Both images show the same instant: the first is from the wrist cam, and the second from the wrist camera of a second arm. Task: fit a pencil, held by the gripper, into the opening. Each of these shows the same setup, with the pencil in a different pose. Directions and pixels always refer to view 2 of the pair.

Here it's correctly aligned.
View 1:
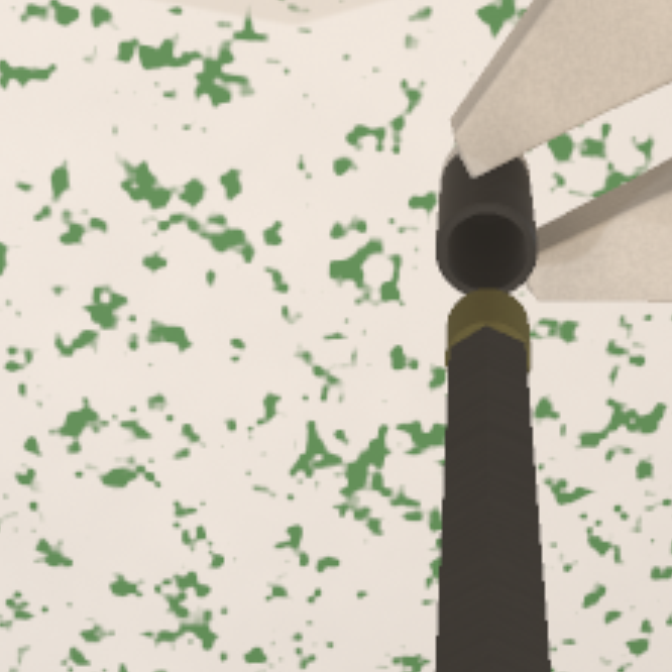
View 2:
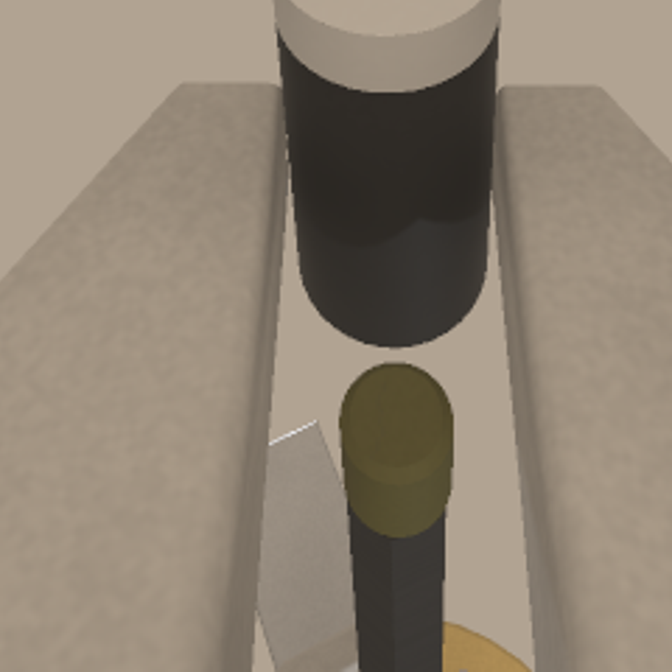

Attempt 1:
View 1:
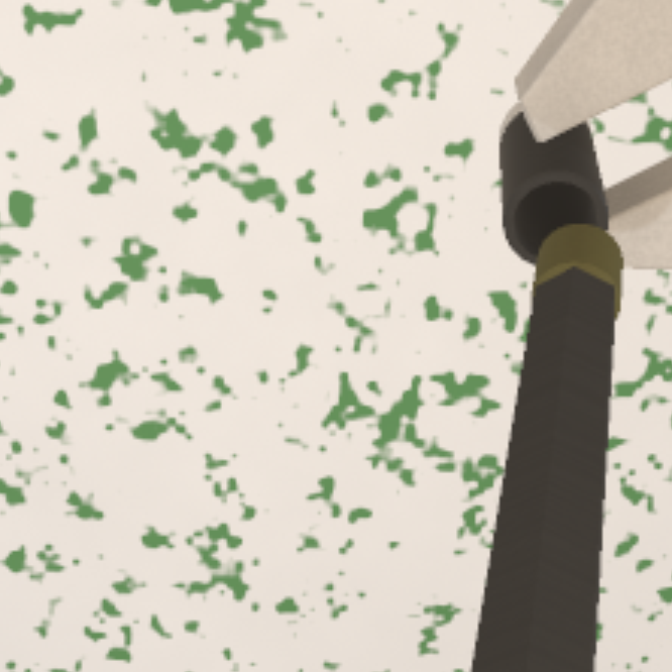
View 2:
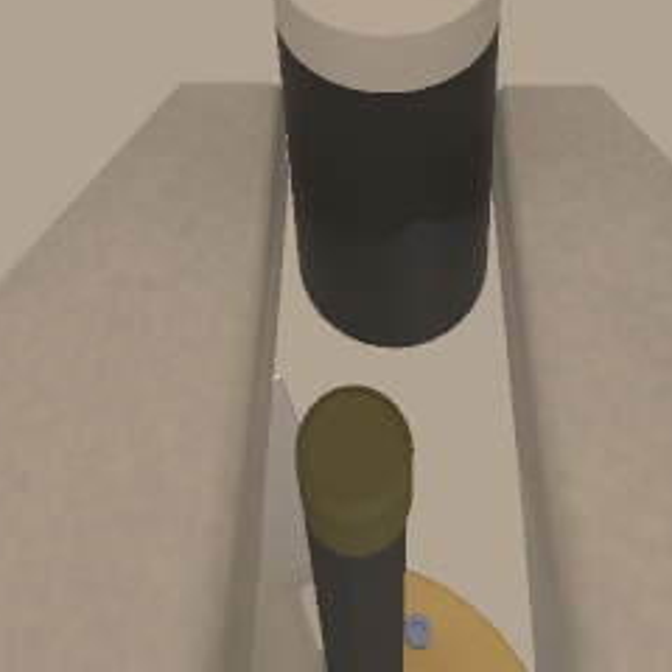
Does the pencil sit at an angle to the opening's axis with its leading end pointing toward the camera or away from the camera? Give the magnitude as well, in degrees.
toward, 7°
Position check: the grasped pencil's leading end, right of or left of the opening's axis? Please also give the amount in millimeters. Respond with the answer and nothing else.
left, 3.9 mm
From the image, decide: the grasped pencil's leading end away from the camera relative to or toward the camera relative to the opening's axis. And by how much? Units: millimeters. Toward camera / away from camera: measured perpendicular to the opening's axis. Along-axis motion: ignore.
toward, 3.5 mm
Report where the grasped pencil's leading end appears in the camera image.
(353, 446)
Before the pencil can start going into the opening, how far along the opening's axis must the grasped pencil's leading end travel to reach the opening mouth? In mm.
23.2 mm
